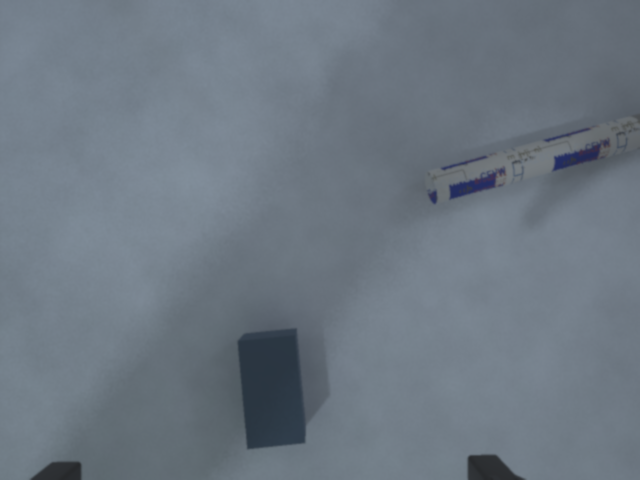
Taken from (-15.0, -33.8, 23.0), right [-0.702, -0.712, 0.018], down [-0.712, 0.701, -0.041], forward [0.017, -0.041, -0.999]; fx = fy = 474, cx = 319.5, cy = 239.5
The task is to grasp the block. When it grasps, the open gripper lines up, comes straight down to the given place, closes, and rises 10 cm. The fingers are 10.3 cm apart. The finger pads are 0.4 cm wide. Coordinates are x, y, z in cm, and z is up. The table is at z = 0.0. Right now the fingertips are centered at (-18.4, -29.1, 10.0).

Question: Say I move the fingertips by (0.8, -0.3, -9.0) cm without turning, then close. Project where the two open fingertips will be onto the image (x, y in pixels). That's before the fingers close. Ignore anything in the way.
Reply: (168, 367) and (393, 364)

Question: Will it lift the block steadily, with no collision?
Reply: Yes.

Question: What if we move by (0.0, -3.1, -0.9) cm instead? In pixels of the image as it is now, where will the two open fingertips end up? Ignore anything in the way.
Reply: (174, 384) and (530, 379)

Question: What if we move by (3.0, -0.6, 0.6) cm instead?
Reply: (4, 384) and (408, 378)
